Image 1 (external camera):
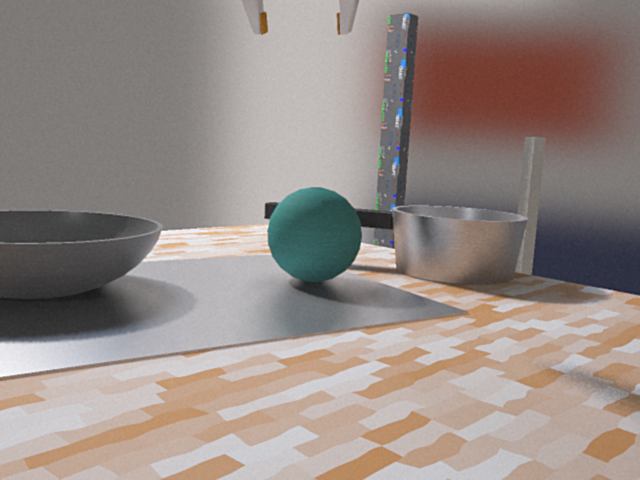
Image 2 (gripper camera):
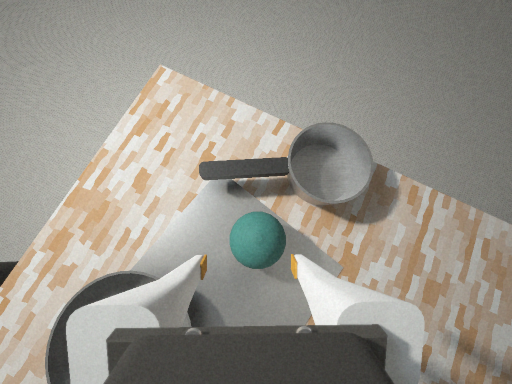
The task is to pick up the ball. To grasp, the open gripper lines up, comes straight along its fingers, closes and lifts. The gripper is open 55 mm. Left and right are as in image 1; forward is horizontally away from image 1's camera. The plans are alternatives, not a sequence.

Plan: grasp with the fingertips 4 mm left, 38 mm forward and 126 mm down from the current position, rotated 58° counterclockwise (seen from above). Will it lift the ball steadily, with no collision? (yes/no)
no

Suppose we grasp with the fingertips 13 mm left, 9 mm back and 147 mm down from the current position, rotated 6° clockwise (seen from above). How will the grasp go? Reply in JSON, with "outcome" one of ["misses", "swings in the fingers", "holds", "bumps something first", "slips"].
{"outcome": "bumps something first"}

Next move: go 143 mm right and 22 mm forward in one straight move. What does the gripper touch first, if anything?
Nothing
